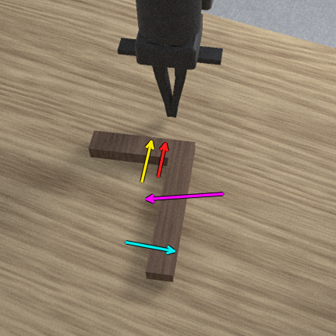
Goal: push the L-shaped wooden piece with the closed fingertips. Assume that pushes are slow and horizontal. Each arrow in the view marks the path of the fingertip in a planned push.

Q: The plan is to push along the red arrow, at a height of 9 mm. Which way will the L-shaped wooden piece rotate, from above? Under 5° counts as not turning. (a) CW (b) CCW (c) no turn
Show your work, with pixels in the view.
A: The push goes from [158, 176] to [165, 143].
In the view, it goes mostly up.
The center of mass is at [157, 184].
The push's line passes through the center of mass.
Pushing up, through the center of mass, slides it with almost no turn.
Answer: c
